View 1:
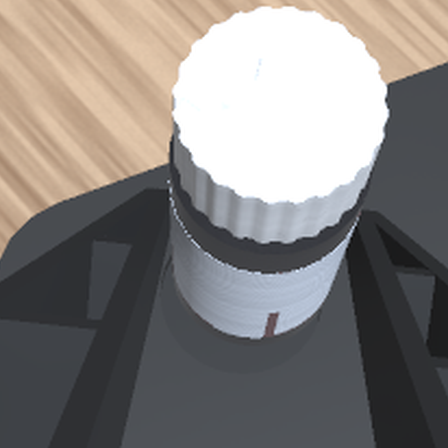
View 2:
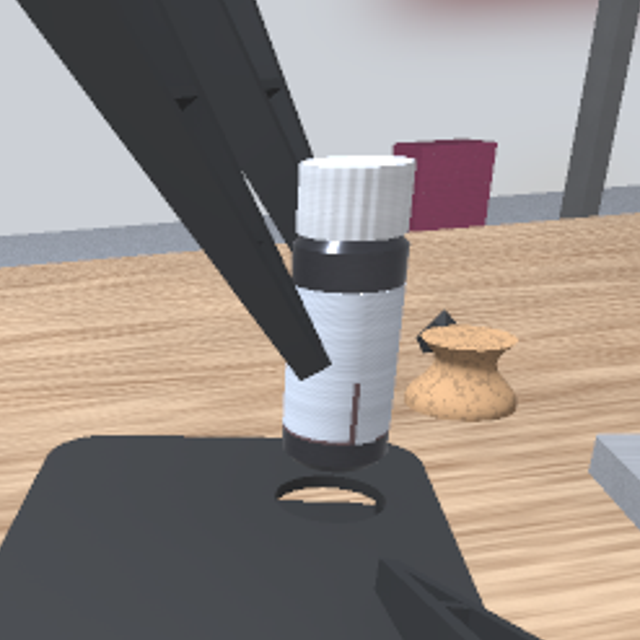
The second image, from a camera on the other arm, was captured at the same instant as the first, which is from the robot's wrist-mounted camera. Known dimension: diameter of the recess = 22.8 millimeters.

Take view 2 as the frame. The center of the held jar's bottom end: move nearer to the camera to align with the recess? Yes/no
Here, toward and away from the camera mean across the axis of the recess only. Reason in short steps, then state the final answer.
View 2: lower end at (332, 455), recess at (329, 498)
View 1: lower end at (250, 272), recess at (241, 293)
Let g be the gap along the axis, d the offset away from view 2's camera, and s the offset to the right in view 2
s ≈ 0.0 mm
In view 2 it looks 8.8 mm out along the axis: 0.9 g + 0.44 d = 8.8
In view 1 it looks 0.8 mm across the axis (right is positive): -0.91 d - 0.41 s = 0.8
Solving: g = 10.2 mm, d = -0.9 mm
Answer: No
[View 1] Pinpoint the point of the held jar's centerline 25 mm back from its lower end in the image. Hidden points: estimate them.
(261, 212)
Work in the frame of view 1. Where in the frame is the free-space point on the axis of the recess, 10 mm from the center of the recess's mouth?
(244, 273)
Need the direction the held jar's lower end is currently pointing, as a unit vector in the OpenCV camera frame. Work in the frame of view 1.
[0.03, 0.36, 0.93]
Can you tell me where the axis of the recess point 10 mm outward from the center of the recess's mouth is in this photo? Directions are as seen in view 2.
(333, 454)
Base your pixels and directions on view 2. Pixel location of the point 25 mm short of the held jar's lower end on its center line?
(342, 336)
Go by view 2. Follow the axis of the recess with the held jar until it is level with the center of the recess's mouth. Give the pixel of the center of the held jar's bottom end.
(329, 499)
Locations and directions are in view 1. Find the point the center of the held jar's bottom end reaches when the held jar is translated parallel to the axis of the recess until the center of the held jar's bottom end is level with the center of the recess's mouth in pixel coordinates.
(247, 292)
